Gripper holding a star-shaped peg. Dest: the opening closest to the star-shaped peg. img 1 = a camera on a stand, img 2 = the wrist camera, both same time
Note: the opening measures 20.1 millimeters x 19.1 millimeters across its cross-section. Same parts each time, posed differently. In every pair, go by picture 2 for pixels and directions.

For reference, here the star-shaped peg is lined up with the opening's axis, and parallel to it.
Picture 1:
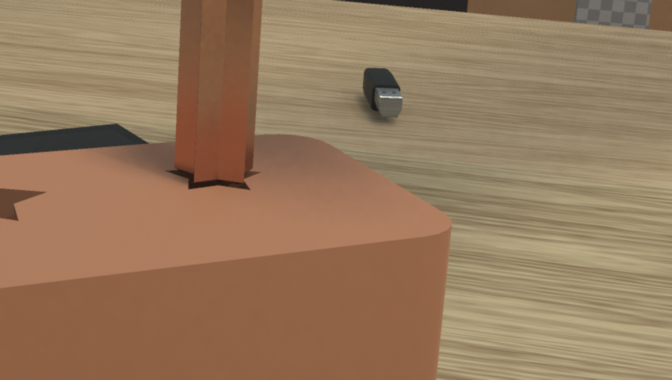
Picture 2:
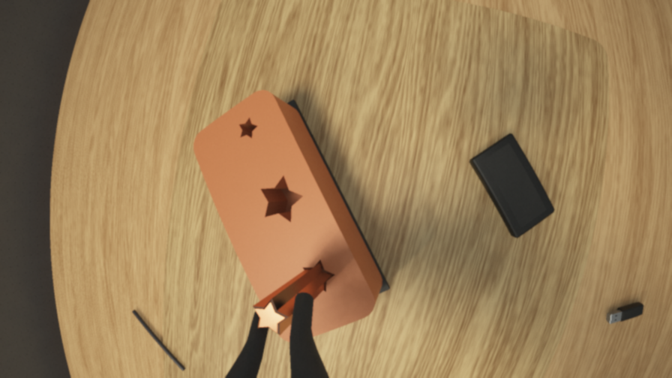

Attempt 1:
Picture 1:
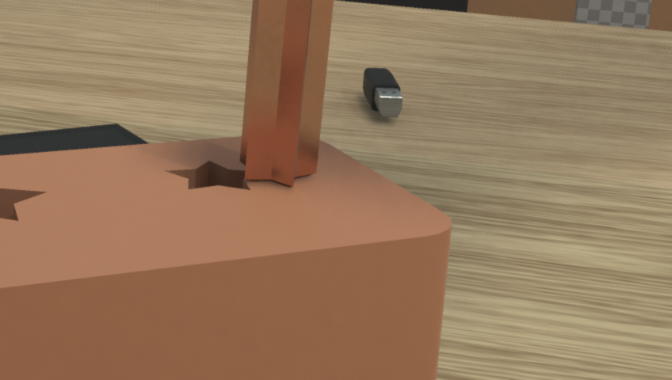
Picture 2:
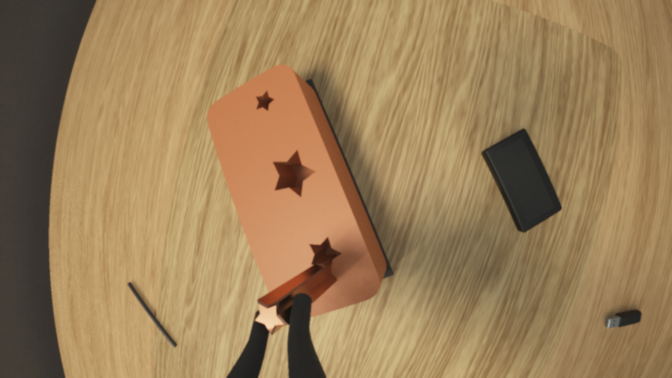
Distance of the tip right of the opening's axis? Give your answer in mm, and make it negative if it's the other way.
+1

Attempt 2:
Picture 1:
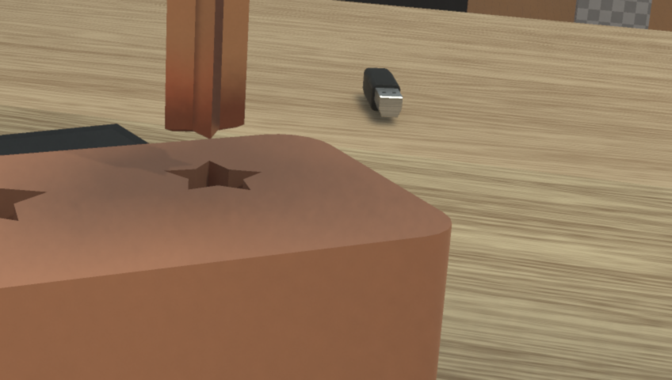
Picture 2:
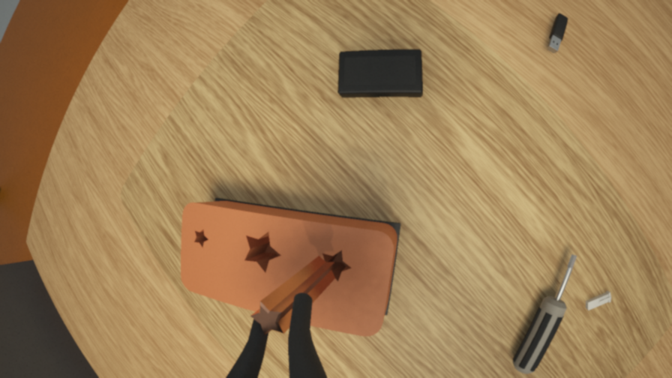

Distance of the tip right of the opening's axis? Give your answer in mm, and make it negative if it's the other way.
-3

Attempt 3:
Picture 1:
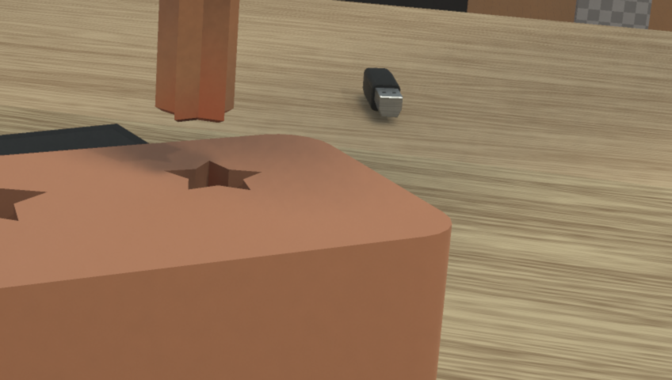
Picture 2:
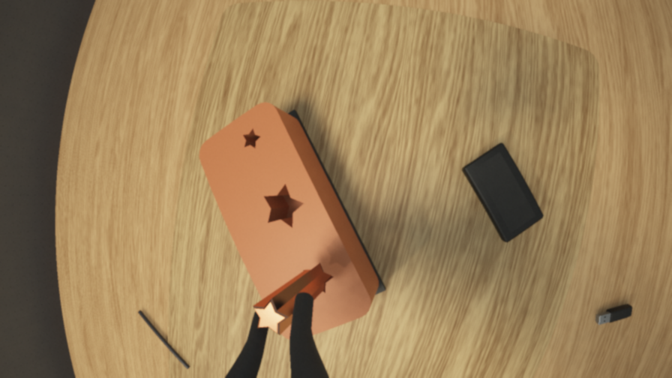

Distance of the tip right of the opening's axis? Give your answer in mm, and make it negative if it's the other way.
+4

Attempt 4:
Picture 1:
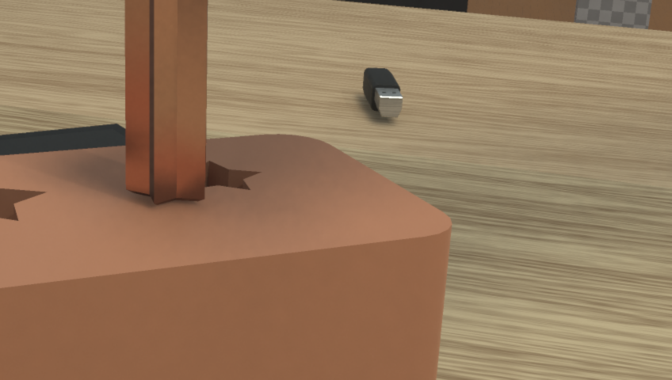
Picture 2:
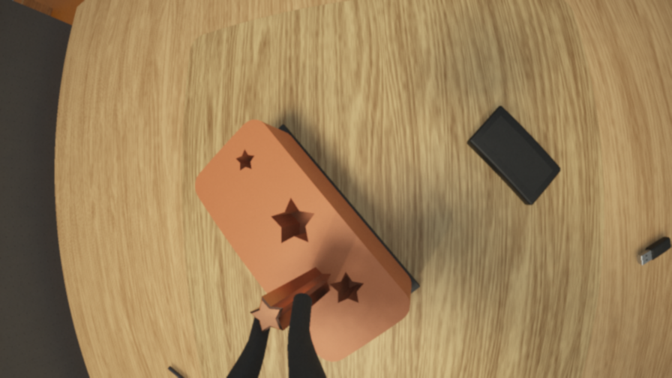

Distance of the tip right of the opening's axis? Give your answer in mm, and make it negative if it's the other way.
-16
